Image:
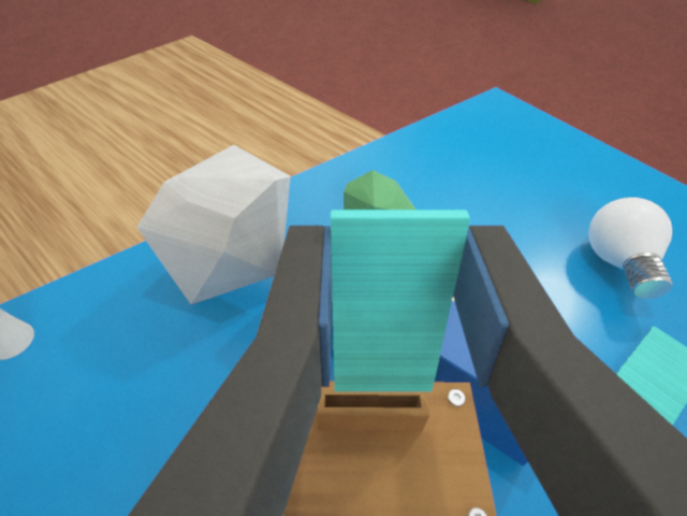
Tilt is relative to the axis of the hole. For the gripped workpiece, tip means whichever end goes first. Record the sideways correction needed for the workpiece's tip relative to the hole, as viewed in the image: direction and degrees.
Left, 4°

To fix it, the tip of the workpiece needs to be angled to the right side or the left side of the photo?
It needs to be angled to the left side.

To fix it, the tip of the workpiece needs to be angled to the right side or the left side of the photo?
It needs to be angled to the left side.

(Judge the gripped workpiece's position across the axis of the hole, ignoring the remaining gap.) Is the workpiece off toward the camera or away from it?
away

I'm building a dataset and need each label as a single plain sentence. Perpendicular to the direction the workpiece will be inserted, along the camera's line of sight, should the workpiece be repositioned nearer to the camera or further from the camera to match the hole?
It should be repositioned nearer to the camera.

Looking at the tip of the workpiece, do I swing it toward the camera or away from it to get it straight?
Away

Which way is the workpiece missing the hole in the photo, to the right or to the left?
It's missing it to the right.

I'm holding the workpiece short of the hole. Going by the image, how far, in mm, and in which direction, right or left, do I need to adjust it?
2 mm, left

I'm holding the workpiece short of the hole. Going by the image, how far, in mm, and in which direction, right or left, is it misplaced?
2 mm, right
